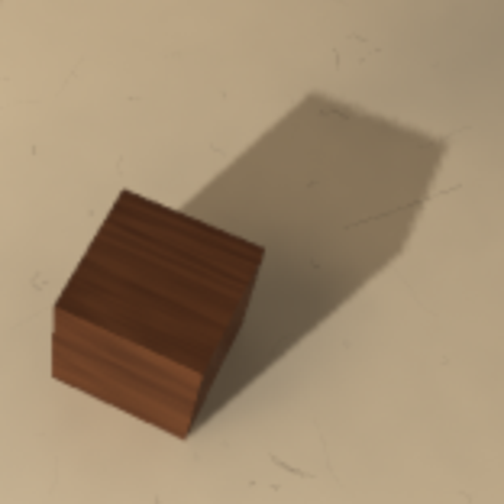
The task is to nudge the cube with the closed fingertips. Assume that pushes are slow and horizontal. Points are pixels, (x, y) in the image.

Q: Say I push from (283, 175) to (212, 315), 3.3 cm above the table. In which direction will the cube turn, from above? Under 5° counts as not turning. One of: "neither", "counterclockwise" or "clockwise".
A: clockwise
